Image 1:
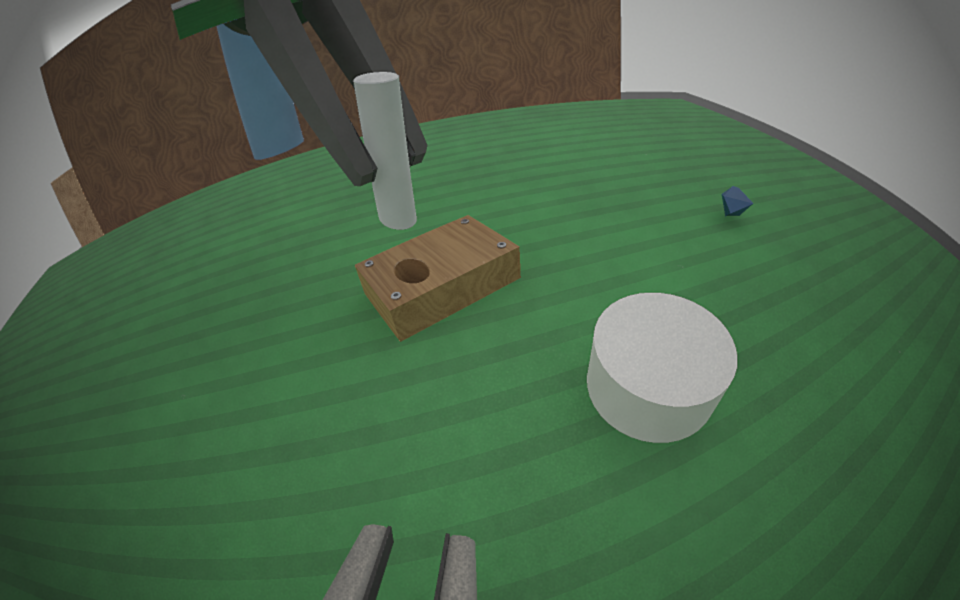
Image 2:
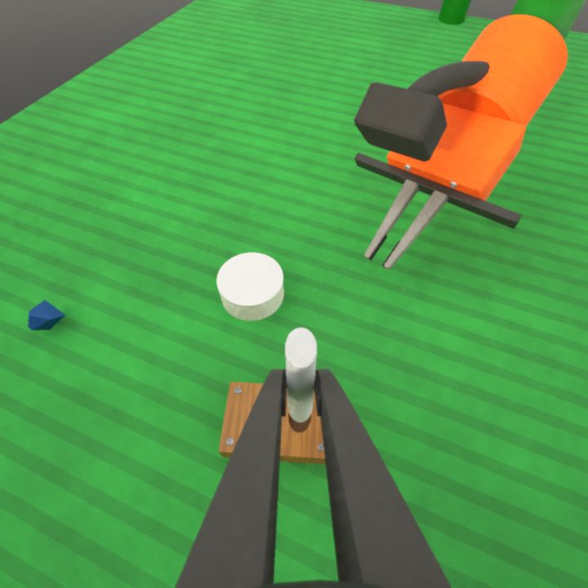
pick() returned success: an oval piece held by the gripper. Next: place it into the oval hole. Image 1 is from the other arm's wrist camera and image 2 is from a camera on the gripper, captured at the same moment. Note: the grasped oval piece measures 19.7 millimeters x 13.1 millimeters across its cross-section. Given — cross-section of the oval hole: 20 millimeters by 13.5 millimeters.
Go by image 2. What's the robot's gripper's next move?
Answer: Tilt the oval piece's upper end 6.6 deg closer to the camera, pivoting on its tip. Roll it 3.4 deg clockwise, as seen from its upper end. Move the oval piece 2 mm farther from the camera. Then slide it straight in.
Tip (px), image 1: (397, 217)
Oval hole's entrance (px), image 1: (411, 270)
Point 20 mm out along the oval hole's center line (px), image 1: (401, 229)
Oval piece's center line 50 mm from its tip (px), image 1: (377, 92)
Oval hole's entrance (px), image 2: (299, 414)
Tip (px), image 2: (300, 404)
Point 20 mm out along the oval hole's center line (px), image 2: (300, 403)
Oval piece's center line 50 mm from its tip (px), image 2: (301, 353)
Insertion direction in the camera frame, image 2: [0.00, 0.57, 0.82]
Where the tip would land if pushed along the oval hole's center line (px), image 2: (299, 417)
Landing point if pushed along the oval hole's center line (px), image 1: (409, 268)
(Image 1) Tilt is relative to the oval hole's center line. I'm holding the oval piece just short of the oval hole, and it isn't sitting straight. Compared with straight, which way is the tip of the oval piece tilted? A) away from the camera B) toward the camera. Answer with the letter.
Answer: A
